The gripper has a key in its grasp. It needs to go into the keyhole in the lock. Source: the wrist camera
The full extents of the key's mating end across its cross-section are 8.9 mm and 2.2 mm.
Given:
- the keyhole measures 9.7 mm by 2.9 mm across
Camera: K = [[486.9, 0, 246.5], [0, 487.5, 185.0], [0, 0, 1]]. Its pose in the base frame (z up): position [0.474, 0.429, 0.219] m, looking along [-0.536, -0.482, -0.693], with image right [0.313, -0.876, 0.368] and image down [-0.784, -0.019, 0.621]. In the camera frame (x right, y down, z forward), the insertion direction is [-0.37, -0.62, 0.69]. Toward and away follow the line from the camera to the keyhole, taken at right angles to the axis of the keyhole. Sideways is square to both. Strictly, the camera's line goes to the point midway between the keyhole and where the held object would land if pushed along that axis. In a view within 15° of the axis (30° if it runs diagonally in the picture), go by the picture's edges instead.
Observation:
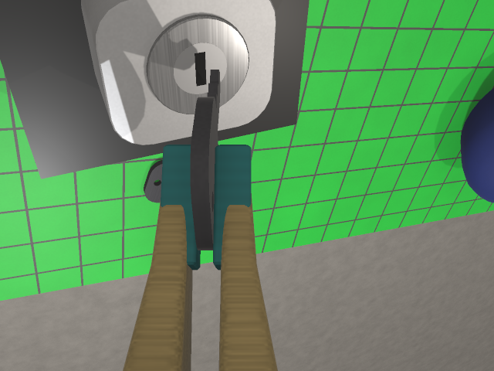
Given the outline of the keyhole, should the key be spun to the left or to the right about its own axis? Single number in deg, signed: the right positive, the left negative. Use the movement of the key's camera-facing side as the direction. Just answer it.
+1

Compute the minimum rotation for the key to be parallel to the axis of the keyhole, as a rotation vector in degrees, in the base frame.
[20, 8, 0]

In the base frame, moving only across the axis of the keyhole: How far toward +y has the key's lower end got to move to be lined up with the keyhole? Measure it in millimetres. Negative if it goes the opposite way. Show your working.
Move to the right ≈ -2.2 mm, along [0.73, -0.68, 0.00]
Move further from the camera ≈ 0.0 mm, along [-0.68, -0.73, 0.00]
y: -2.2 × -0.68 + 0.0 × -0.73 = 1.5 mm
=> +1.5

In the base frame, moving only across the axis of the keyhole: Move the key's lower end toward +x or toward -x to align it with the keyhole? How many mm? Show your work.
Move to the right ≈ -2.2 mm, along [0.73, -0.68, 0.00]
Move further from the camera ≈ 0.0 mm, along [-0.68, -0.73, 0.00]
x: -2.2 × 0.73 + 0.0 × -0.68 = -1.6 mm
=> 1.6 mm -x

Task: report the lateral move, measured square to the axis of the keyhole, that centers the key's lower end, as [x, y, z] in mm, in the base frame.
[-1.7, 1.5, 0.0]

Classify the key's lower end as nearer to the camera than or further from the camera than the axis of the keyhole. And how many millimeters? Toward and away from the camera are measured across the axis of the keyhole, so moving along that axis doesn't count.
0.0 mm

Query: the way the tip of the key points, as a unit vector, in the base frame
[0.14, -0.34, -0.93]

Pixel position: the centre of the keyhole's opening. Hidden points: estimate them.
(200, 69)

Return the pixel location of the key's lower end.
(215, 76)

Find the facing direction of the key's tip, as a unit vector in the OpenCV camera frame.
[0.00, -0.68, 0.74]

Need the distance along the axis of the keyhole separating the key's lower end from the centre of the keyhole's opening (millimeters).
7.0

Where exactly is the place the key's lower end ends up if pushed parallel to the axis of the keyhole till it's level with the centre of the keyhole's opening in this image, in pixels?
(207, 64)
